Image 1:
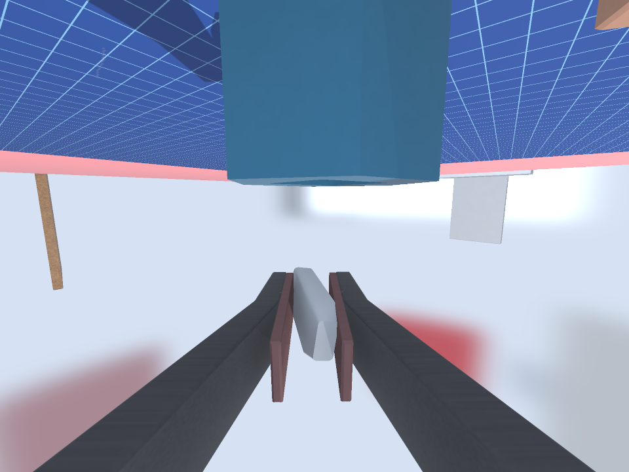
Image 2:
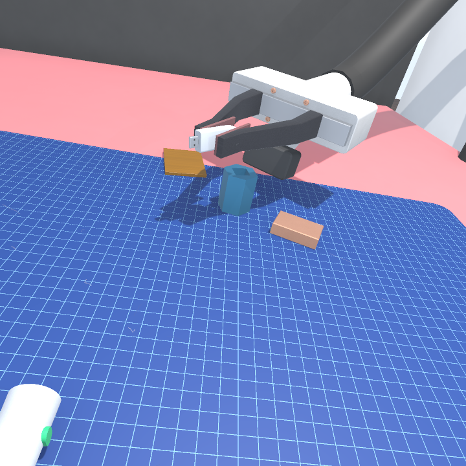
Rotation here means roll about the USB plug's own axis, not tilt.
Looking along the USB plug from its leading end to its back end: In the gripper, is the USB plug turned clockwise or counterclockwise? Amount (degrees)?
counterclockwise, 9°
